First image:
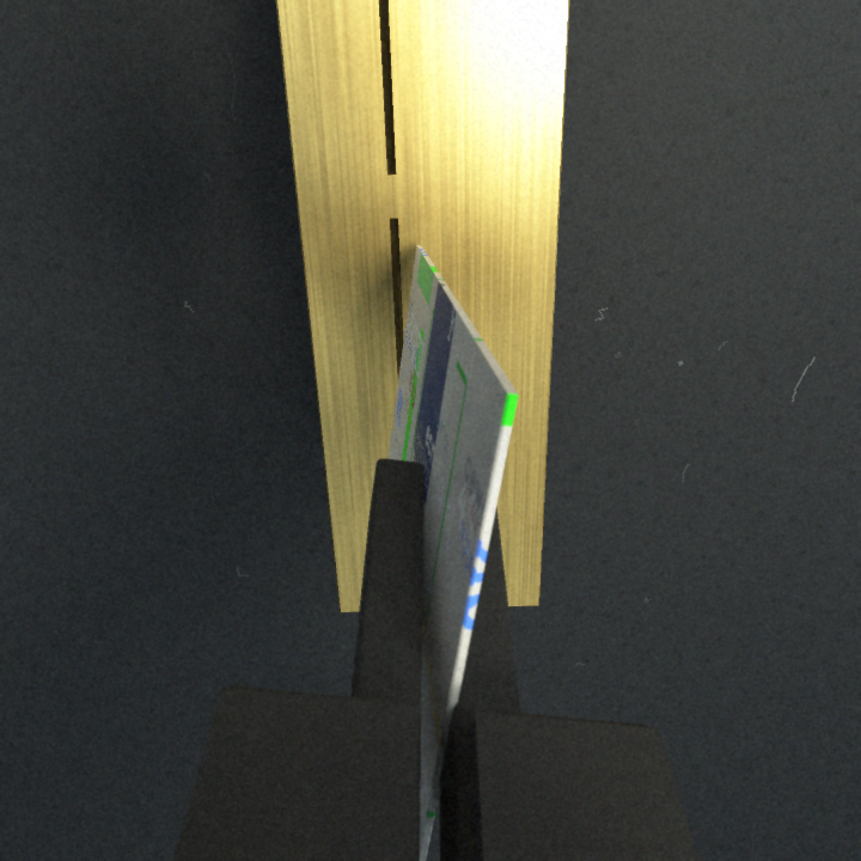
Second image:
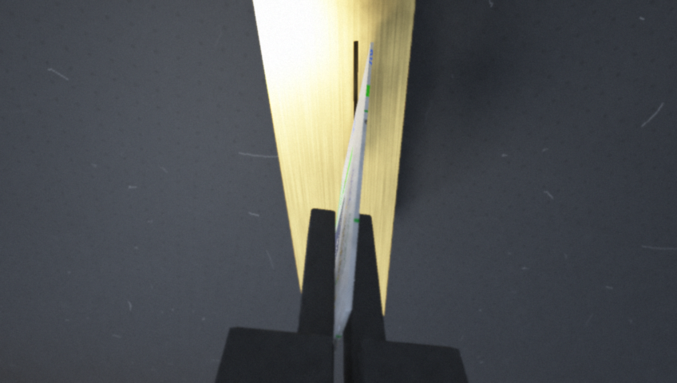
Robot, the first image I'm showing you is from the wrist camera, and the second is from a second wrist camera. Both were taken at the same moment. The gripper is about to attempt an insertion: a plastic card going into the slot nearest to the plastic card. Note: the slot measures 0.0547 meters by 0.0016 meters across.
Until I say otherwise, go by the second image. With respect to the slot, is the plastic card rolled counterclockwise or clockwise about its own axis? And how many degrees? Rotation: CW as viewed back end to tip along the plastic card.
clockwise, 10°

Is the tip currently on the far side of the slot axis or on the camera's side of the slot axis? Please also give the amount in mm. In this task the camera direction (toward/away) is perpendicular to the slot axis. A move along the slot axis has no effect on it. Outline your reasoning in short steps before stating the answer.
The second image: tip at (356, 115), slot at (355, 115)
The first image: tip at (400, 382), slot at (400, 355)
Let g be the gap along the axis, d the offset away from the second image's camera, and s the offset to the right in the second image
s ≈ 0.2 mm
In the second image it looks -0.1 mm out along the axis: 0.51 g + 0.86 d = -0.1
In the first image it looks 5.3 mm out along the axis: 0.35 g - 0.93 d + 0.1 s = 5.3
Solving: g = 5.7 mm, d = -3.5 mm
So: camera's side, 3.5 mm

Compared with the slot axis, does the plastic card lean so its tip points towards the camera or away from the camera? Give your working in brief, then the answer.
If it were straight, the plastic card would be seen about 31° from end-on
It's seen about 35° from end-on
Its back end leans 35 - 31 = 4° away from the camera, so its tip points towards the camera
So: towards
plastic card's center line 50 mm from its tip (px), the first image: (422, 495)
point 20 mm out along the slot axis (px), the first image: (398, 394)
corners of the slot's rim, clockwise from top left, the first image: (389, 222), (398, 222), (409, 468), (402, 469)
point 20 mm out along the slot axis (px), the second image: (356, 147)
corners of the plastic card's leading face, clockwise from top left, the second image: (369, 45), (372, 46), (345, 168), (343, 167)
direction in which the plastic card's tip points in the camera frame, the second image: [0.10, -0.72, 0.68]
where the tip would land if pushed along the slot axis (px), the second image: (355, 107)
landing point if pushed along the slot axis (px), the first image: (400, 371)
